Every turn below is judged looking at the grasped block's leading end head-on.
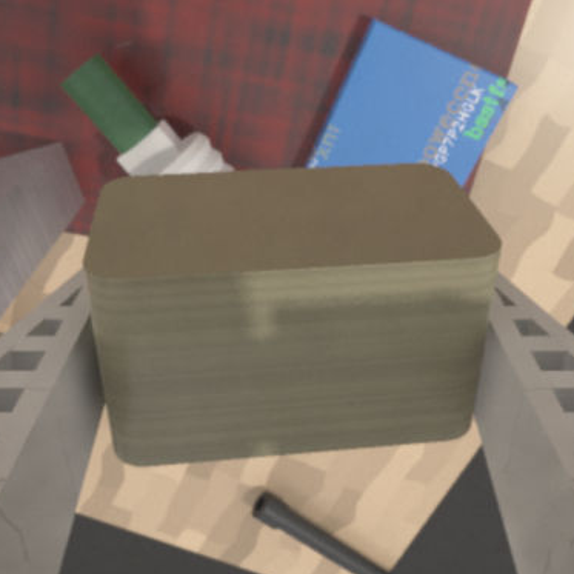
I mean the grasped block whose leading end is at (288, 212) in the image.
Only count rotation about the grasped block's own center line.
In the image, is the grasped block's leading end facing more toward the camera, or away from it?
toward

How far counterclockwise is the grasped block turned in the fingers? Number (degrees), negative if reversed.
7

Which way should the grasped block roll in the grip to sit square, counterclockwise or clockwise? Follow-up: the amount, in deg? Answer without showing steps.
7 degrees clockwise
